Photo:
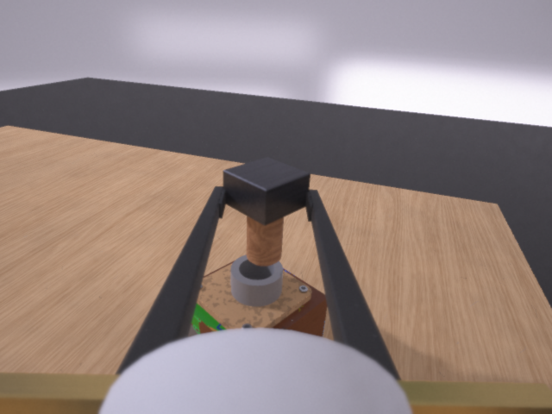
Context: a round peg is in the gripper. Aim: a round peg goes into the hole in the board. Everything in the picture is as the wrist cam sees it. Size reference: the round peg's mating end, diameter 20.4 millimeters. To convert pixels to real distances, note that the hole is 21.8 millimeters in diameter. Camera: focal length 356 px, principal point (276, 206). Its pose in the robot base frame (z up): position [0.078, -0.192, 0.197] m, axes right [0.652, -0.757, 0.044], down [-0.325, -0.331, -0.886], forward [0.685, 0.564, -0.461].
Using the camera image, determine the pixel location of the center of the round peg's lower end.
(263, 257)
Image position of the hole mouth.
(257, 268)
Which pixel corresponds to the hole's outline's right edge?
(275, 268)
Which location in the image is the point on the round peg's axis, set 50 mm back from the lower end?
(266, 178)
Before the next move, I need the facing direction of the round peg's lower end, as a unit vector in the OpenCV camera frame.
[-0.04, 0.89, 0.46]
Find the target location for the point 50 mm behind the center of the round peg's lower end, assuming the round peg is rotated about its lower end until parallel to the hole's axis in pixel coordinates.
(266, 178)
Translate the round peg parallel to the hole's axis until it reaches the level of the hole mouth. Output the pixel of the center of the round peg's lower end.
(263, 271)
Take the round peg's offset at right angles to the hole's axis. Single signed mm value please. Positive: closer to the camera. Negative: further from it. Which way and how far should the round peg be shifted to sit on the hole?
-2.9
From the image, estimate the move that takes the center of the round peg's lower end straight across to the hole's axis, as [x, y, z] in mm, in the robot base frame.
[-0.5, 4.8, 0.0]
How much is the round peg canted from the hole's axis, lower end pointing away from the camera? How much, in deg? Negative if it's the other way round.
0
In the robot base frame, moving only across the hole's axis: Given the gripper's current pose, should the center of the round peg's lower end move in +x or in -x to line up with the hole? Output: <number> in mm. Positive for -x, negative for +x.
0.5
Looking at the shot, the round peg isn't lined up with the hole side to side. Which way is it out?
Right
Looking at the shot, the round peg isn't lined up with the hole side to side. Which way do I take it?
Left
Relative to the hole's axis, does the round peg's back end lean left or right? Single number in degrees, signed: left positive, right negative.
0
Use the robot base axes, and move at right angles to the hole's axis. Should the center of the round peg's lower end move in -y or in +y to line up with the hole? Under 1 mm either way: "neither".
+y
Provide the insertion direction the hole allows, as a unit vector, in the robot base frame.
[0.00, 0.00, -1.00]
